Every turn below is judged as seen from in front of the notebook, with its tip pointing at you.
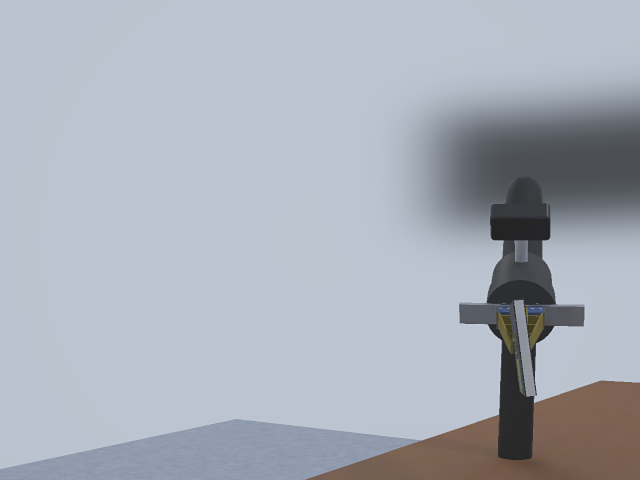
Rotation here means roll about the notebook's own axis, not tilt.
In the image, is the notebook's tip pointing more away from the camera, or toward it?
Toward
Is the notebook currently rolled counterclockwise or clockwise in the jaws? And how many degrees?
7° counterclockwise
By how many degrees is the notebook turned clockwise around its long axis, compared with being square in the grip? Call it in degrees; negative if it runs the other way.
-7
